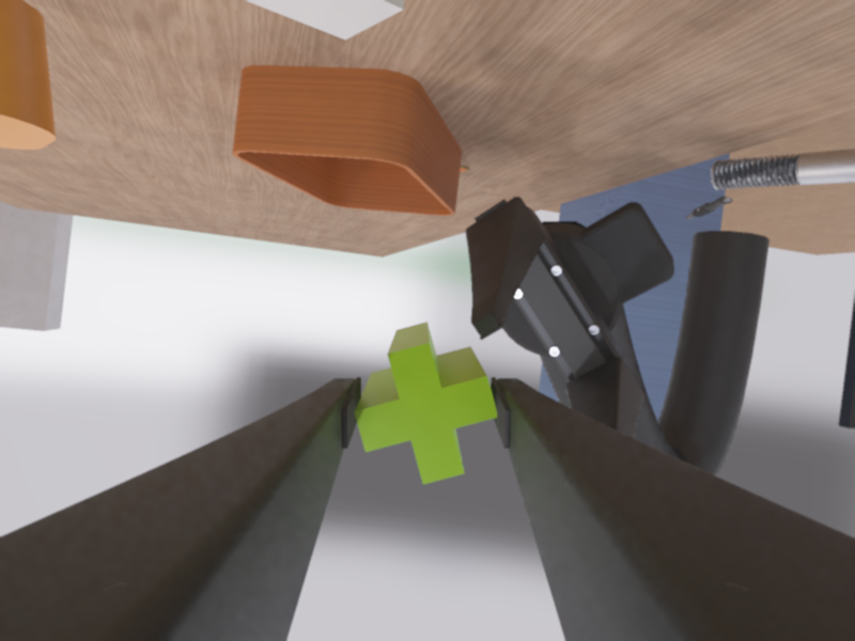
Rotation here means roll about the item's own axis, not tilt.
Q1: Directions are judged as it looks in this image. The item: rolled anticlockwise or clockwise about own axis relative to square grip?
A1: anticlockwise
